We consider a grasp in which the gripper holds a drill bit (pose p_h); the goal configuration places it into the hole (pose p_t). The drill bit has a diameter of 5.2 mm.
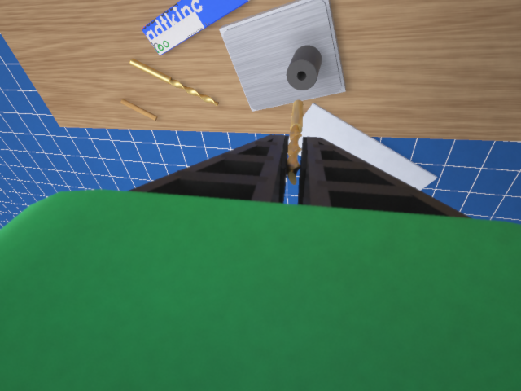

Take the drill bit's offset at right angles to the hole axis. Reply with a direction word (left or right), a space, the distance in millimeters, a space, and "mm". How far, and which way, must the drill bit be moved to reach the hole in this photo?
left 3 mm
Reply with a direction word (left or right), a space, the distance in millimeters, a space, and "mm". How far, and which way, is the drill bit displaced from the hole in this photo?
right 3 mm
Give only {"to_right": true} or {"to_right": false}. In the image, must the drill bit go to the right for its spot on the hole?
{"to_right": false}
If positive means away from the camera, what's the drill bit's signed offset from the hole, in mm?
-1 mm
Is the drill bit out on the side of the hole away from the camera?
No
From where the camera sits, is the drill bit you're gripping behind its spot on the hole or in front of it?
In front
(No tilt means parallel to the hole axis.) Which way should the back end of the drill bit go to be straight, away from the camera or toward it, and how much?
Away from the camera, 12 degrees.
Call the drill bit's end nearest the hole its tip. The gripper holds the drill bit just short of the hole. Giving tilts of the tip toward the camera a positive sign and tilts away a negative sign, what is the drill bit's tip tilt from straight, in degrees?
-12°
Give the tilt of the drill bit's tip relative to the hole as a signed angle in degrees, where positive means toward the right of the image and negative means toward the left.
-4°
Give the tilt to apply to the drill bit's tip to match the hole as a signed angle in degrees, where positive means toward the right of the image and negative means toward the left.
+4°
